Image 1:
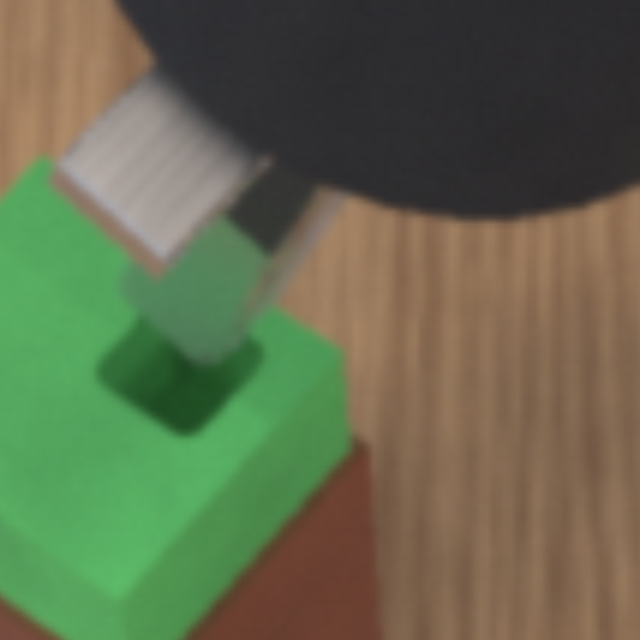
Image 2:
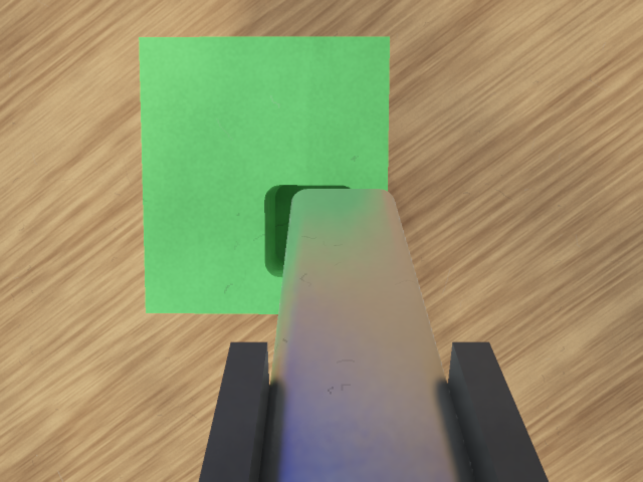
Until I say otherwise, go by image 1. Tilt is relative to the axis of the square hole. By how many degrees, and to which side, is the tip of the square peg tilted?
14.8° to the left

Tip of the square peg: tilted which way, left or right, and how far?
14.8° to the left

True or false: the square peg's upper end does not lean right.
false

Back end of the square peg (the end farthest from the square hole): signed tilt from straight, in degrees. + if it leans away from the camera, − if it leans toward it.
-13.9°

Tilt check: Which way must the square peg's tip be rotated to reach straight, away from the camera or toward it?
The tip must be rotated 13.9° toward the camera.

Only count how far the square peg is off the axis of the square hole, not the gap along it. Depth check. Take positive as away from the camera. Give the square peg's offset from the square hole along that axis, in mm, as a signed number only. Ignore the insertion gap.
+4.2

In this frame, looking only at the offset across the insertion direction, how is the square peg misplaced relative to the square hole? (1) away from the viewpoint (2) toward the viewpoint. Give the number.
1

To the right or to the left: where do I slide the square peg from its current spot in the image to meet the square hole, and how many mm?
To the left, 4.1 mm

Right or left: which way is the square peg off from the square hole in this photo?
It's off to the right.
